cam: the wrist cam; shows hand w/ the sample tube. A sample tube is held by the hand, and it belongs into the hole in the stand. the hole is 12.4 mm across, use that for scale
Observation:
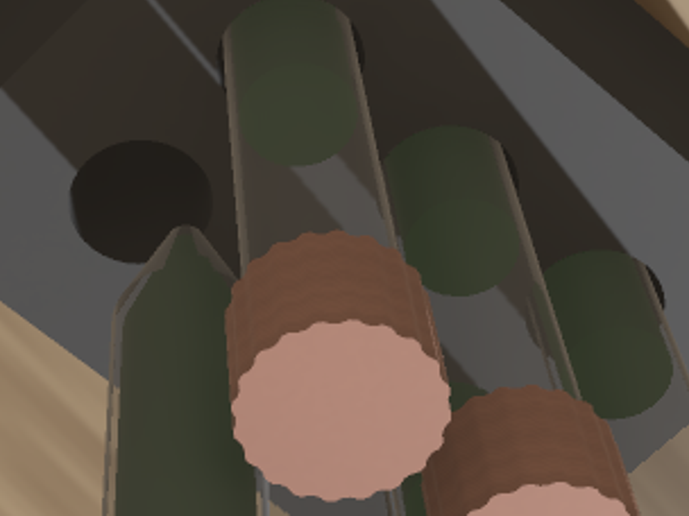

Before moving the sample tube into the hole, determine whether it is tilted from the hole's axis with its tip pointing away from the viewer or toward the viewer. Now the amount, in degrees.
toward, 4°

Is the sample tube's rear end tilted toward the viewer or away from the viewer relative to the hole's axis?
away

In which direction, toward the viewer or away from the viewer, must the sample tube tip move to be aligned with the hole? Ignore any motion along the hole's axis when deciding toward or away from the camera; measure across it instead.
away

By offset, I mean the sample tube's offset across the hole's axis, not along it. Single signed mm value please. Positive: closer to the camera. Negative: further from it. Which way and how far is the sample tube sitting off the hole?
4.6

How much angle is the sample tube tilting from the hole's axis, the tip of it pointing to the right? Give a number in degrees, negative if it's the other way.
1

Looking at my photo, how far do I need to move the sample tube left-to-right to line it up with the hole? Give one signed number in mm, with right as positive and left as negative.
-3.6 mm

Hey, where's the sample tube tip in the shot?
(185, 239)

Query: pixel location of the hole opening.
(140, 202)

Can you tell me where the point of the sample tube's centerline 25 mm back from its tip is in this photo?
(185, 476)

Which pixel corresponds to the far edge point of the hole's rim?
(142, 264)

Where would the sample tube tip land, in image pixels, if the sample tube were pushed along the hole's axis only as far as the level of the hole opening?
(182, 155)
